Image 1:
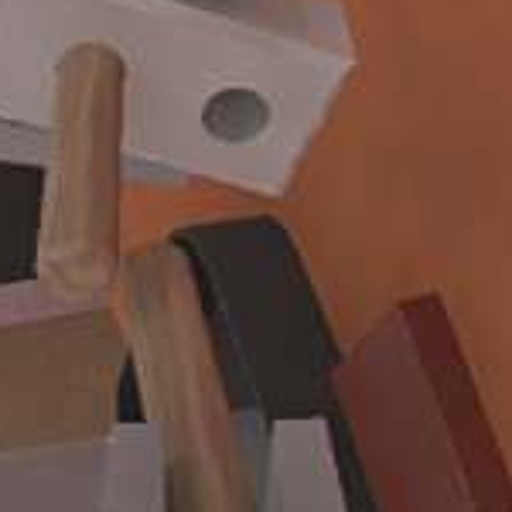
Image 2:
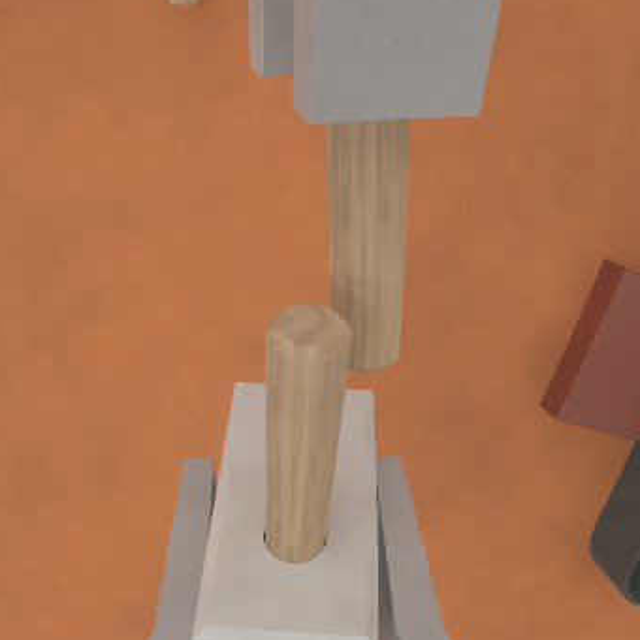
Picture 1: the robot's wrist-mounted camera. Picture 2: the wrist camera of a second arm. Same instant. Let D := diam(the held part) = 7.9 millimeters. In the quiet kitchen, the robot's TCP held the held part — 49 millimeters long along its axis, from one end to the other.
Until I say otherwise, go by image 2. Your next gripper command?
Tilt the held part's tail end 4.9 deg right and 7.0 deg toward the camera, pivoting on its tip. Move the held part 7 mm left and 8 mm away from the camera. Then push it straight in.
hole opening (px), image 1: [235, 115]
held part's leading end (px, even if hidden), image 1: [151, 263]
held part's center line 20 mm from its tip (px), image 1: [183, 399]
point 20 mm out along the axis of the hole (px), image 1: [246, 222]
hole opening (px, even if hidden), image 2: [302, 430]
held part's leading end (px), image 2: [365, 356]
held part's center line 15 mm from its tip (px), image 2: [367, 236]
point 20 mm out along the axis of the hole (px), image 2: [309, 326]
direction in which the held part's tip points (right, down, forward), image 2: [0.07, 0.81, 0.59]
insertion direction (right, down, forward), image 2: [0.00, 0.72, 0.69]
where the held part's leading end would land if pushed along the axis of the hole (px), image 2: [346, 479]
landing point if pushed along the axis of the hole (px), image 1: [150, 137]
